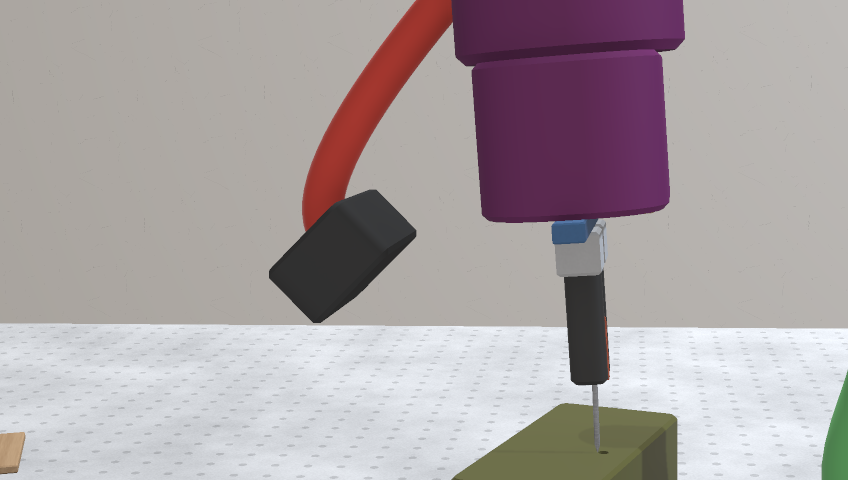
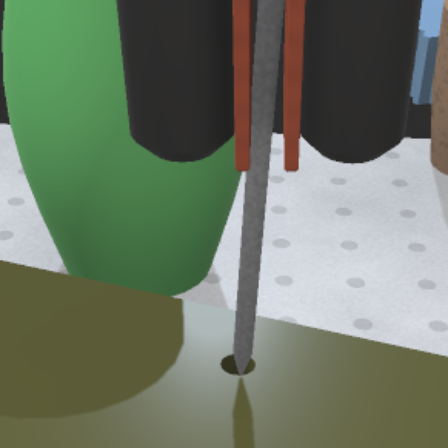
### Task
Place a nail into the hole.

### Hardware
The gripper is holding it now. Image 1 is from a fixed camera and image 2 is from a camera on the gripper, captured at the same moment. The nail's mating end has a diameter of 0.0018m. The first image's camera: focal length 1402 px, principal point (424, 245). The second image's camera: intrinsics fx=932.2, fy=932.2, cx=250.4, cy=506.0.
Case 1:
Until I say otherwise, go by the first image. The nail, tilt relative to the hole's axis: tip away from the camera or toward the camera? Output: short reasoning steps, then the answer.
If it were straight, the nail would be seen about 73° from end-on
It's seen about 71° from end-on
Its tail end leans 73 - 71 = 2° toward the camera, so its tip points away from the camera
=> Away

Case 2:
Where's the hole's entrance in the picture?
(603, 452)

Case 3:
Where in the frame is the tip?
(597, 452)

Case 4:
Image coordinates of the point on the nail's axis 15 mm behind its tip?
(595, 408)

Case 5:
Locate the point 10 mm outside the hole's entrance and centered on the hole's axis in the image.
(603, 423)

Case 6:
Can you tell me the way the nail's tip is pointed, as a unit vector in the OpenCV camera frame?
[0.06, 0.98, 0.18]

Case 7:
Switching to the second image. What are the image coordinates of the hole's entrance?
(238, 364)

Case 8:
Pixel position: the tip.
(240, 375)

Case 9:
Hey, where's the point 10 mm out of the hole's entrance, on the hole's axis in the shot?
(241, 275)

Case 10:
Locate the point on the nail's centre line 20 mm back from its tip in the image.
(256, 183)

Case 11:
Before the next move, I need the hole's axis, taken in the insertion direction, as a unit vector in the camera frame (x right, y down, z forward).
[-0.04, 0.70, 0.71]

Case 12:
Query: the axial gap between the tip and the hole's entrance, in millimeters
0.2

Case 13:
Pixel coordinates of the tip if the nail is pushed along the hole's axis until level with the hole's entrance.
(240, 376)

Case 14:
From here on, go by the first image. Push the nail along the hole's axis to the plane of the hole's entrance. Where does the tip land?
(597, 452)

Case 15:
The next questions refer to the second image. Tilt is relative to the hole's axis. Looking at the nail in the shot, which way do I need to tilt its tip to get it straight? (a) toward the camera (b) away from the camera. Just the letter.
a

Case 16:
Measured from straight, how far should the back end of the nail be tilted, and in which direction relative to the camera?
2°, away from the camera
